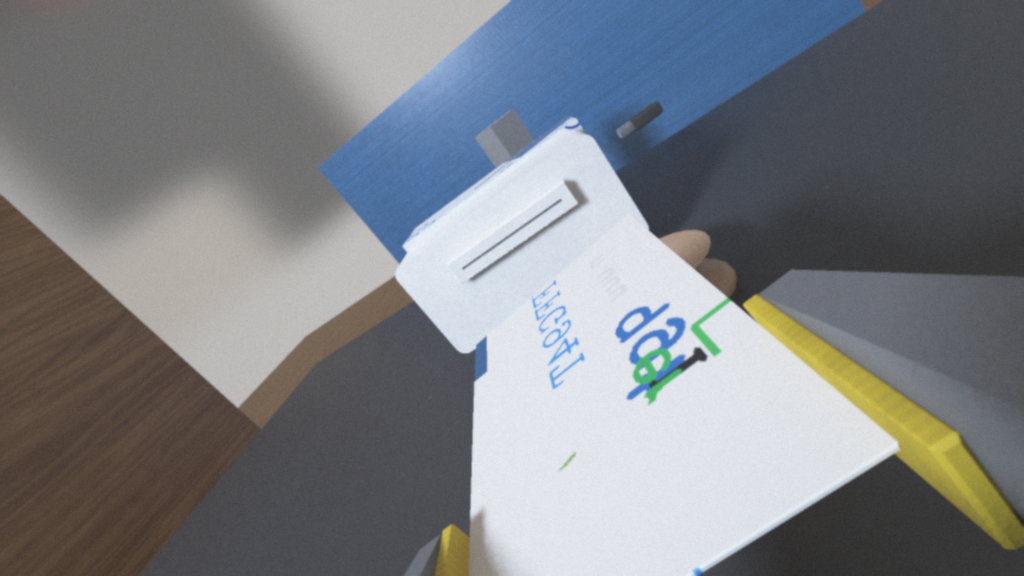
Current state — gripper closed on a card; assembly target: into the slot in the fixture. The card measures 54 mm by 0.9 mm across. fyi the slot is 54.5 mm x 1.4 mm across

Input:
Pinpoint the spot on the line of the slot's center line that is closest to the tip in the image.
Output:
(512, 318)
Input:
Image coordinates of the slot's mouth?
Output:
(510, 235)
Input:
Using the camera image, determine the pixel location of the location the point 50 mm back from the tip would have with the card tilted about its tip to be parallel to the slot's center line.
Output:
(573, 387)
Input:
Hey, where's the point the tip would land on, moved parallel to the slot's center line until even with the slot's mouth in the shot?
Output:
(533, 212)
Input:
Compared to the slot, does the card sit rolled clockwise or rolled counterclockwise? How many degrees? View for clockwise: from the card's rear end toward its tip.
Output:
Counterclockwise, 6.9 degrees
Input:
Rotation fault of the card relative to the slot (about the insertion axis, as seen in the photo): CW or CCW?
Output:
CCW
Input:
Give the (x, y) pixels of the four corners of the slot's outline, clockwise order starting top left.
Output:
(463, 266), (559, 199), (560, 202), (464, 269)
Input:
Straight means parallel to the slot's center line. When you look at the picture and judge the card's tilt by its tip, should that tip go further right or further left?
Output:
The tip should go further right.
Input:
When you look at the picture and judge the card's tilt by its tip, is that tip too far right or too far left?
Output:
The tip is too far left.
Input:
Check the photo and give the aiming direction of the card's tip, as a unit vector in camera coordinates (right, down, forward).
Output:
[-0.05, -0.38, 0.92]
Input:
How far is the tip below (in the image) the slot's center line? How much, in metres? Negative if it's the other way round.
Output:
-0.0103
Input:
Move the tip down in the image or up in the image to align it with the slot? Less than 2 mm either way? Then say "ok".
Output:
Down
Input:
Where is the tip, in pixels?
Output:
(549, 283)
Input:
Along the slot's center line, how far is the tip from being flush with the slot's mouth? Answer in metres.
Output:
Can't tell exactly from nearly end-on: roughly 0.0820 to 0.1050 m. A side view would settle it.
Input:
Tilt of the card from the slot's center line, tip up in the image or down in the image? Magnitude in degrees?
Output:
Up, 1.1 degrees
